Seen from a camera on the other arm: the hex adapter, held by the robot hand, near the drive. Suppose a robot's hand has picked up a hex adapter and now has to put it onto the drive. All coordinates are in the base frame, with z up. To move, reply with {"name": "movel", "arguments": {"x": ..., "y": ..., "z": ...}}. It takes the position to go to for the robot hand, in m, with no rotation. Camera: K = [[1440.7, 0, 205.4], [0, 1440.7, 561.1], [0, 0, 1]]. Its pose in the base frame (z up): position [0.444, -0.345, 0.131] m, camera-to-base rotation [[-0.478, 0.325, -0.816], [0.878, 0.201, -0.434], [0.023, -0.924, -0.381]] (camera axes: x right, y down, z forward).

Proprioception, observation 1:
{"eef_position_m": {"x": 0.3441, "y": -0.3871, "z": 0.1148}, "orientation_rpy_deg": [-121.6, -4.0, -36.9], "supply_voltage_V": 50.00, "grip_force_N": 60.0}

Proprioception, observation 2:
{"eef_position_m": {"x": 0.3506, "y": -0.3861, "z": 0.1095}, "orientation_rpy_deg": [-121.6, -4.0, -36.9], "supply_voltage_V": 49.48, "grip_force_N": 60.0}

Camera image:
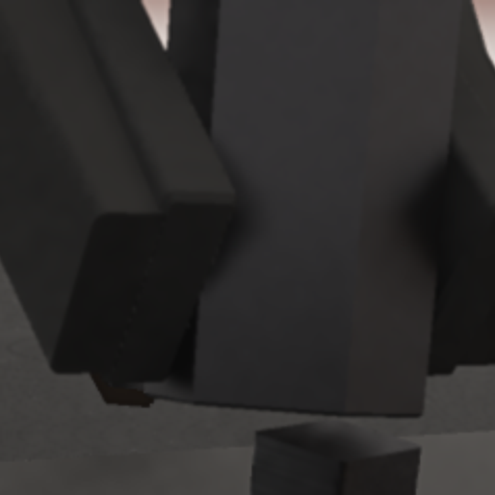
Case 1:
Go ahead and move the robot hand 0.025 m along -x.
{"name": "movel", "arguments": {"x": 0.3256, "y": -0.3861, "z": 0.1095}}
